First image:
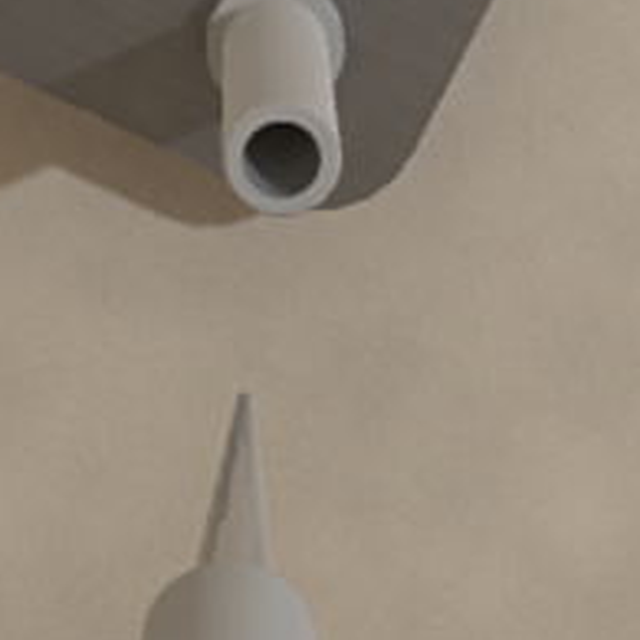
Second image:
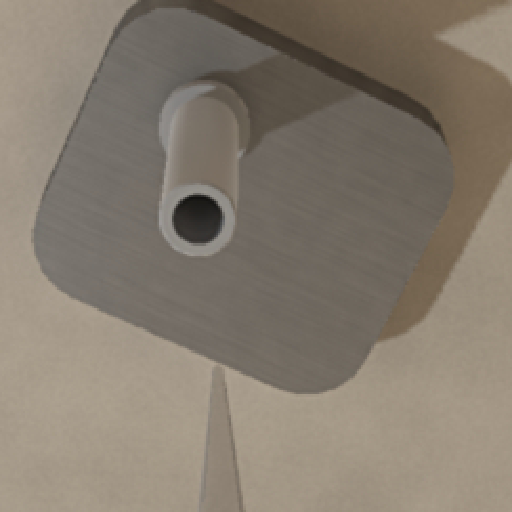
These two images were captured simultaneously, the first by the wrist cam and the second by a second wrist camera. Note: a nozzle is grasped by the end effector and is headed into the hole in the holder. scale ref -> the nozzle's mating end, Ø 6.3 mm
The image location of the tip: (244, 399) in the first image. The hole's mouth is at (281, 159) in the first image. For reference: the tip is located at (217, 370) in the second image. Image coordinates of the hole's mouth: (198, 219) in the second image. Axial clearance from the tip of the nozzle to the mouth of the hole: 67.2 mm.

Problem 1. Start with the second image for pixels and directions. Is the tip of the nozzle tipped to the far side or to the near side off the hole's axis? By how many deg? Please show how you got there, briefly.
If it were straight, the nozzle would be seen about 21° from end-on
It's seen about 23° from end-on
Its tail end leans 23 - 21 = 2° to the far side, so its tip points to the near side
So: near side, 2°

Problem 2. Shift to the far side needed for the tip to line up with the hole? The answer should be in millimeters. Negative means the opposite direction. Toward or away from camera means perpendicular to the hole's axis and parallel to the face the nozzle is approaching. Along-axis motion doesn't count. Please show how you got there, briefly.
The second image: tip at (217, 370), hole at (198, 219)
The first image: tip at (244, 399), hole at (281, 159)
Let g be the gap along the axis, d the offset away from the second image's camera, and s the offset to the right in the second image
s ≈ 3.6 mm
In the second image it looks 17.3 mm out along the axis: 0.29 g + 0.96 d - 0.02 s = 17.3
In the first image it looks 18.2 mm out along the axis: 0.24 g - 0.96 d - 0.12 s = 18.2
Solving: g = 67.9 mm, d = -2.4 mm
So: 2.4

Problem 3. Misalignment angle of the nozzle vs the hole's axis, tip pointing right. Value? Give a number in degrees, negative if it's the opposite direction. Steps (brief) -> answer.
Tip at (217, 370)
30 mm back along its center line: (220, 484)
If it were straight, that would be at (214, 475)
The difference has a component of 6.7 px right
At about 9.57 px/mm, that's 6.7 / 9.57 = 0.7 mm
Its tail end leans asin(0.7 / 30) = 1° that way, so its tip points left
So: -1

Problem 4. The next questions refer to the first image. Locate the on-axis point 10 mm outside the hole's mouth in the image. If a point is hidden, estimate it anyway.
(283, 185)

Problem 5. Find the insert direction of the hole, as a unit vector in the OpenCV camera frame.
[-0.03, -0.36, 0.93]

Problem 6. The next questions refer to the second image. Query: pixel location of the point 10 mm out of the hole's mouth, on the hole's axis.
(196, 240)

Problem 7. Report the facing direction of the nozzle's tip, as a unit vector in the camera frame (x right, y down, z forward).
[-0.05, -0.48, 0.87]

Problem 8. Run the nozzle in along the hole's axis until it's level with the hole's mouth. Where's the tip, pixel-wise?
(223, 205)

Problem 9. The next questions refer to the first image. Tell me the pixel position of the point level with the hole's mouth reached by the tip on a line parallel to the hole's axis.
(243, 181)

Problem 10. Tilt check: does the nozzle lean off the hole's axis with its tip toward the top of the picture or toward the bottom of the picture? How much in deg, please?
down, 2°

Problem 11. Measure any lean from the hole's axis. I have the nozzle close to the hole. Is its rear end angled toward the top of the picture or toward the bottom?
Top
